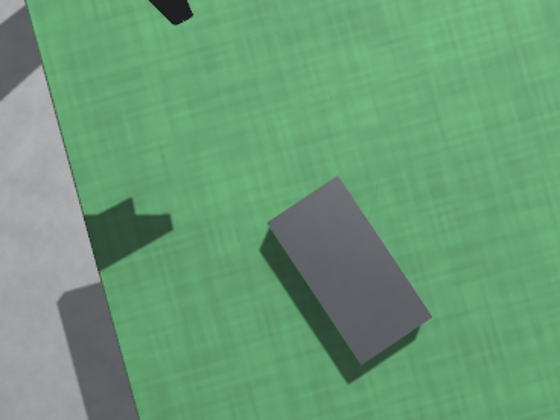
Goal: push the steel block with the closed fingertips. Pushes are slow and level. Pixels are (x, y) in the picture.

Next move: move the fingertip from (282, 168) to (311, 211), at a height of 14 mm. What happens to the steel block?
It slides along with almost no turn.
